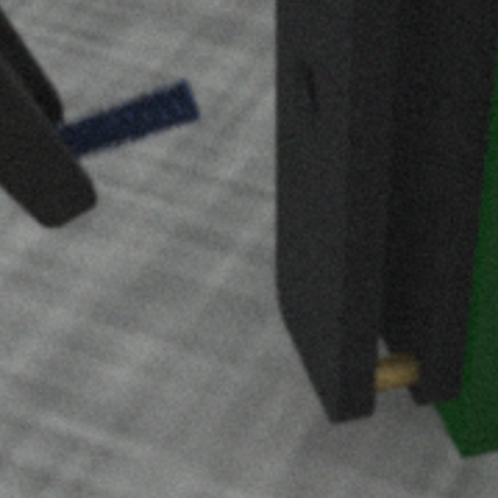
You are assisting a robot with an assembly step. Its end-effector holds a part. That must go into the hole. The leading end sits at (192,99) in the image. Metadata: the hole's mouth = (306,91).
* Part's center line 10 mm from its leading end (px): (116,126)
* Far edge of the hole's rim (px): (298,92)
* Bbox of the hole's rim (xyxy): [297, 62, 314, 120]
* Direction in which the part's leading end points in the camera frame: [0.90, -0.38, 0.20]
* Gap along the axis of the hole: 15.4 mm
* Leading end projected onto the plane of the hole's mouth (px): (311,82)
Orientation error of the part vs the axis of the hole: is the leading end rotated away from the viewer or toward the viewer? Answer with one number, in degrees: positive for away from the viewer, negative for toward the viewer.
-5.0
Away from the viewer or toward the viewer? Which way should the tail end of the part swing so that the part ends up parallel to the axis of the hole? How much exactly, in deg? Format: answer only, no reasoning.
Toward, 5.0°
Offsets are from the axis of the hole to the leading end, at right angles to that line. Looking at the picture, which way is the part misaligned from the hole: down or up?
Up
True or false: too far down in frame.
False
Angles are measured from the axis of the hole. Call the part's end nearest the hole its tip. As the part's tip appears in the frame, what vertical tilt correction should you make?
Tip tilted down
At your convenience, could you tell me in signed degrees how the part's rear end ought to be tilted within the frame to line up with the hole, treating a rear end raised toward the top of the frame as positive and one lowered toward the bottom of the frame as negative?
+10.8°
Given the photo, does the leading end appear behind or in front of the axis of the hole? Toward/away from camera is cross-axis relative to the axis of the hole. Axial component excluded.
In front
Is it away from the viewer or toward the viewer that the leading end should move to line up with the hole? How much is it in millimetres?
Away, 3.3 mm
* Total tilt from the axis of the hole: 11.9°
